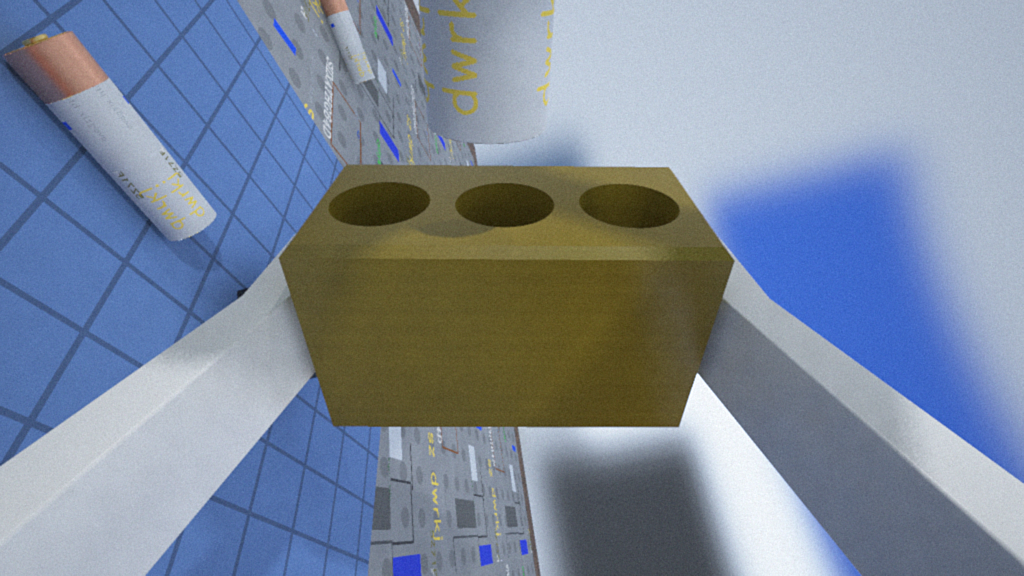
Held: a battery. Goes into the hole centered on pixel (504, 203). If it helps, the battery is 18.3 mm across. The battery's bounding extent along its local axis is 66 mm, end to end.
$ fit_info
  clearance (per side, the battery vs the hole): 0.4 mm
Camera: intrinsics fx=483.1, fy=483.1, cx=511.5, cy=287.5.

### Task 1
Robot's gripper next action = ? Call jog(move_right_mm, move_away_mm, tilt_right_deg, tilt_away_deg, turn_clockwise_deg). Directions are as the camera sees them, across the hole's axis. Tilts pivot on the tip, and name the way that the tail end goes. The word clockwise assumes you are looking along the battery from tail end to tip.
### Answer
jog(2.8, 9.2, -1, -1, 0)
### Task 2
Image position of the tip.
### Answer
(487, 126)
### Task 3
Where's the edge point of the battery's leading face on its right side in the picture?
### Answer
(546, 127)
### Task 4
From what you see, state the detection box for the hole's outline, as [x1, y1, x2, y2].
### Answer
[455, 183, 554, 227]
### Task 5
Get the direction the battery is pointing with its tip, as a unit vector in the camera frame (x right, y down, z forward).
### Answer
[-0.03, 0.82, 0.58]
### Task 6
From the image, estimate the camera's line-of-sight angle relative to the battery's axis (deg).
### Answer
73°
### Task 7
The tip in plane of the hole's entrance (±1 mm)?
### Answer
No
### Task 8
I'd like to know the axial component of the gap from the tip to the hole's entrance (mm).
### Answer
17.6 mm
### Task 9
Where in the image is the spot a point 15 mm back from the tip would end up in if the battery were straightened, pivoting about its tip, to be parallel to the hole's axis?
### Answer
(485, 15)
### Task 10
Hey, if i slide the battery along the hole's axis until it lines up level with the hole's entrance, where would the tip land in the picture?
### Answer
(489, 226)
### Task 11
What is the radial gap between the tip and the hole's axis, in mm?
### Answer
9.6 mm
